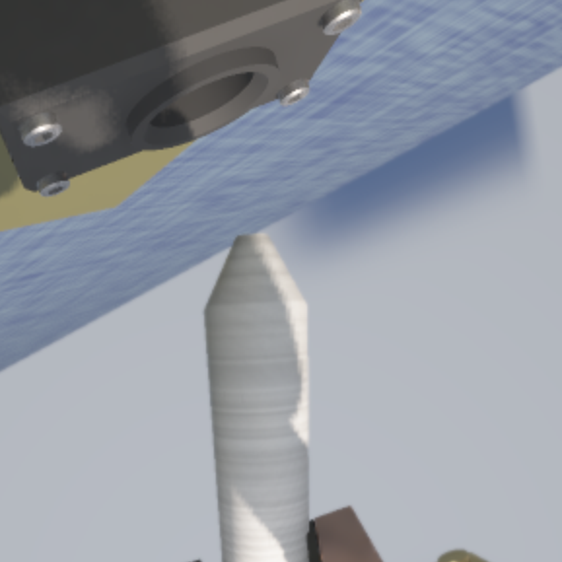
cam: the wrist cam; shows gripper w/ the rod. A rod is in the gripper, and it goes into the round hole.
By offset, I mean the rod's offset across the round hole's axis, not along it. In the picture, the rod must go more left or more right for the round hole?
More left

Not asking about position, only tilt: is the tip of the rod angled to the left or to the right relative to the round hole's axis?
right

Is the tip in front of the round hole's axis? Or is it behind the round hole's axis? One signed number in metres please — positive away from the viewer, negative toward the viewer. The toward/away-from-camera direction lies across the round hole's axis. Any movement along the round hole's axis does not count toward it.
-0.0081

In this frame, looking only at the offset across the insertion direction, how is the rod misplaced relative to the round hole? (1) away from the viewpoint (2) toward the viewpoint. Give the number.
2

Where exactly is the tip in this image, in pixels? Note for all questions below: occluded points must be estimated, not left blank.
(252, 235)

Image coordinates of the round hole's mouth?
(205, 110)

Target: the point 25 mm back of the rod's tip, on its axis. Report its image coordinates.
(258, 381)

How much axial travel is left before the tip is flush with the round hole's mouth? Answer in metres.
0.0220 m

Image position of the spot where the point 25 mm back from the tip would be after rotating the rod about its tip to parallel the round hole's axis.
(296, 373)

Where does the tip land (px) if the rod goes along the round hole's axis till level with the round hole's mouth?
(206, 93)
